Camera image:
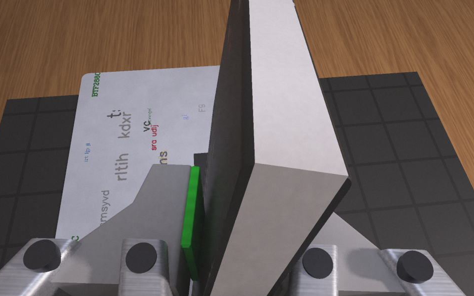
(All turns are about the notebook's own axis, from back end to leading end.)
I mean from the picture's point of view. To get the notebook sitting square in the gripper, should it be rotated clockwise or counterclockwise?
counterclockwise
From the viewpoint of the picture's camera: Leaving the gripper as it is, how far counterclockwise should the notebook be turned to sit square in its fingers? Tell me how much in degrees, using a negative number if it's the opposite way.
9
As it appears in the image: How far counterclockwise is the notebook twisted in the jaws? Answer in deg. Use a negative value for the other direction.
-9
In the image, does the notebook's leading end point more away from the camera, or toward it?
away
